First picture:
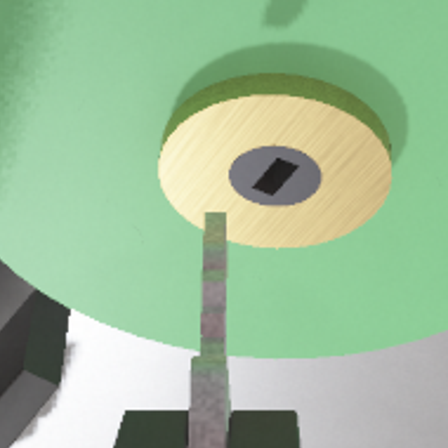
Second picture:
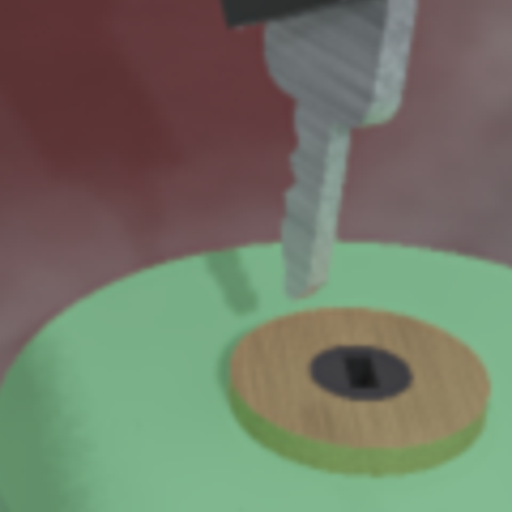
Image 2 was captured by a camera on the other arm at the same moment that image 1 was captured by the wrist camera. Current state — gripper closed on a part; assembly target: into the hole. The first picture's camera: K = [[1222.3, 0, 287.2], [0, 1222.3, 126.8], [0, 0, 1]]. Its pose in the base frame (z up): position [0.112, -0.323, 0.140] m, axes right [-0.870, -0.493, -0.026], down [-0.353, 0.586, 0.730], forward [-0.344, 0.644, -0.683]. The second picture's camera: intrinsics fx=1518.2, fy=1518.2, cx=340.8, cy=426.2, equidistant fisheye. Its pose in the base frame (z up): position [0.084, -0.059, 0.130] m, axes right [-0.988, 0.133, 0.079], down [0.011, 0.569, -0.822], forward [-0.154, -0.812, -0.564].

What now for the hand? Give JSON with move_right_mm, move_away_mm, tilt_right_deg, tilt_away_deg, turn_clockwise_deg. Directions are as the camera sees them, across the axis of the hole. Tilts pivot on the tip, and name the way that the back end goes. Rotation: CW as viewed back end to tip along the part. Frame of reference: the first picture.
{"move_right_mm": 7.5, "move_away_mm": 3.8, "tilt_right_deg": -3, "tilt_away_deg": -1, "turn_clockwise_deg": 30}
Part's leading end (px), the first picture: [215, 217]
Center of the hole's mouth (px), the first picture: [275, 176]
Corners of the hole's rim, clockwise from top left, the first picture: [277, 157], [299, 165], [273, 196], [251, 187]
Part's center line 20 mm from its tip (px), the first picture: [213, 353]
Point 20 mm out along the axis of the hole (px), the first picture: [269, 298]
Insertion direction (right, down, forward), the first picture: [0.03, -0.73, 0.68]
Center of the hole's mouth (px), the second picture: [360, 372]
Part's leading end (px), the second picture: [297, 294]
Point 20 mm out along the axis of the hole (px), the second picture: [375, 225]
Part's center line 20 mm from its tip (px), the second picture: [319, 138]
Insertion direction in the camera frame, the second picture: [-0.08, 0.82, 0.56]
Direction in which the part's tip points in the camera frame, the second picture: [-0.14, 0.82, 0.55]
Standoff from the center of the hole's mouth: 10.7 mm
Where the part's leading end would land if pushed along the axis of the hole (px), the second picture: [291, 372]
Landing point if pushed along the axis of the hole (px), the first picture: [220, 154]

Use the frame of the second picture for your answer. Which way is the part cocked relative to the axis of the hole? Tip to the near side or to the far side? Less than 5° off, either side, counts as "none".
none
